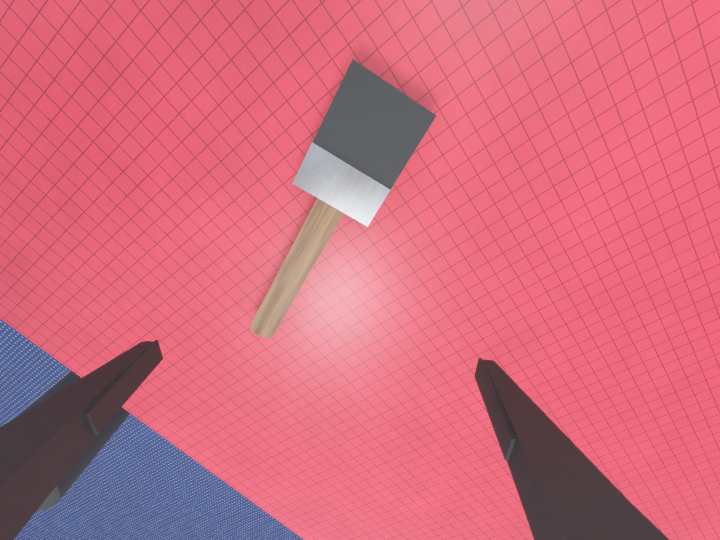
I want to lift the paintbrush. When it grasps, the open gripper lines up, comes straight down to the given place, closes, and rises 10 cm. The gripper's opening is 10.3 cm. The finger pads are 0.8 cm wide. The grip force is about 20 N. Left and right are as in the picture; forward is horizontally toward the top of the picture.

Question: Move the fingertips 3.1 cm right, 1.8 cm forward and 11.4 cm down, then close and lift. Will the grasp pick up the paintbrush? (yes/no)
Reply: no
